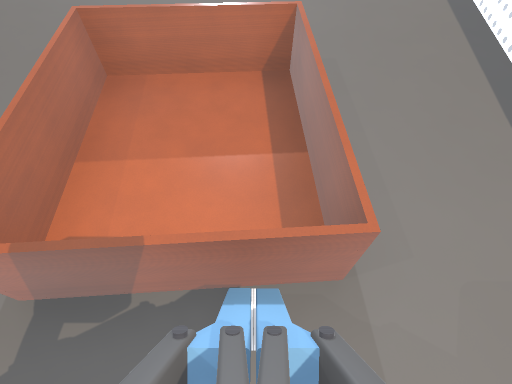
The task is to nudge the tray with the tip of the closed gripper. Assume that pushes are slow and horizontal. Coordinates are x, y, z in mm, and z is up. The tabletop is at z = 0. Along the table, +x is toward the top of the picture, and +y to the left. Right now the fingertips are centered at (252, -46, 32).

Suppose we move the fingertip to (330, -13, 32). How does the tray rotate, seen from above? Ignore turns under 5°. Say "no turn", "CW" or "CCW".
no turn
